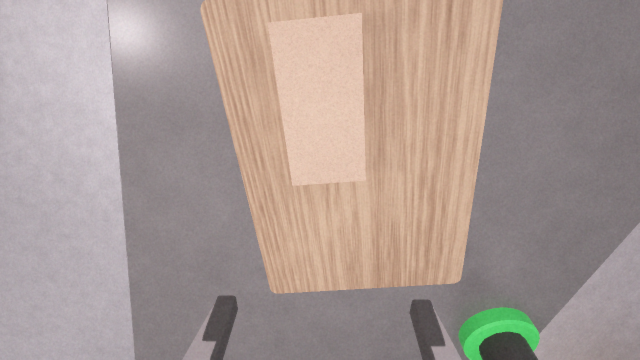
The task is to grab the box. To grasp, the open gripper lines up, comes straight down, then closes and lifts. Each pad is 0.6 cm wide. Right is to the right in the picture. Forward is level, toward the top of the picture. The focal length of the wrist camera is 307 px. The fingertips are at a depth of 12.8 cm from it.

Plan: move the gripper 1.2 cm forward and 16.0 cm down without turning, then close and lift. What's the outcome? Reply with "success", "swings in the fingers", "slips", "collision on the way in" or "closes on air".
success

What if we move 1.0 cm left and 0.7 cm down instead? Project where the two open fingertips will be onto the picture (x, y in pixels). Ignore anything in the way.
(218, 289) and (383, 292)

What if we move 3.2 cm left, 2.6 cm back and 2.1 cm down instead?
(193, 303) and (332, 306)

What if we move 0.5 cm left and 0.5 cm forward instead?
(223, 293) and (398, 297)

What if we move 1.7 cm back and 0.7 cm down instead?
(245, 317) and (401, 320)

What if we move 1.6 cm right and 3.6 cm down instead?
(285, 246) and (424, 248)

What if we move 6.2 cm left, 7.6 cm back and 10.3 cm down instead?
(206, 262) and (292, 264)

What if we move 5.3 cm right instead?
(363, 304) and (539, 308)

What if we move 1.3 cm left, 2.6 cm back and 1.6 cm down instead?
(226, 311) and (369, 314)
